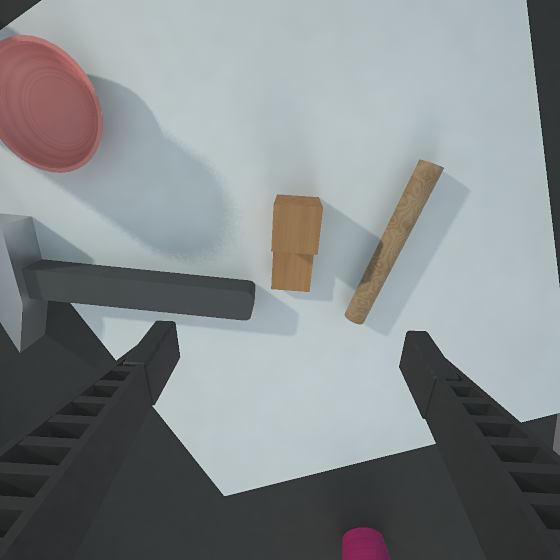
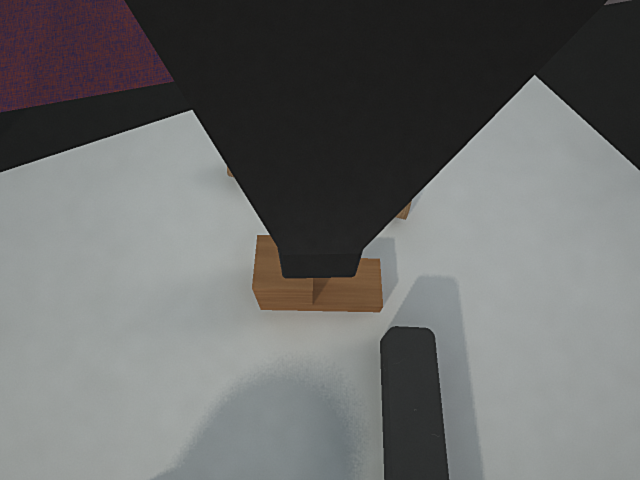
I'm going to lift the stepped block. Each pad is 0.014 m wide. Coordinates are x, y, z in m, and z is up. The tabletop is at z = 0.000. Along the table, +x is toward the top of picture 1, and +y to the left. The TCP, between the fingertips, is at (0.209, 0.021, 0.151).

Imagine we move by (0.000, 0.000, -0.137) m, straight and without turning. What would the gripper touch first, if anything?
Nothing

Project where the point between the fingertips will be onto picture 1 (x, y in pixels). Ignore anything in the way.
(292, 240)

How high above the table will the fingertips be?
0.014 m
